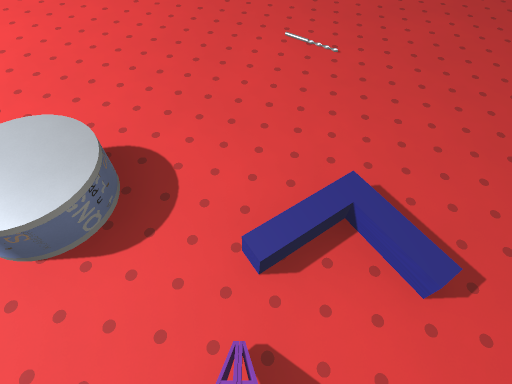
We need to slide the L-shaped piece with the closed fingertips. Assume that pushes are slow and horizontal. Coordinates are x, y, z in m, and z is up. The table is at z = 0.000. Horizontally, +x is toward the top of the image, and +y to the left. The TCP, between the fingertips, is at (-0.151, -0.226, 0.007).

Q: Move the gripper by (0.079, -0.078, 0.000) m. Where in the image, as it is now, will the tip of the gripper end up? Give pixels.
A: (365, 208)

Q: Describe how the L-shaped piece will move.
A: It slides along with almost no turn.
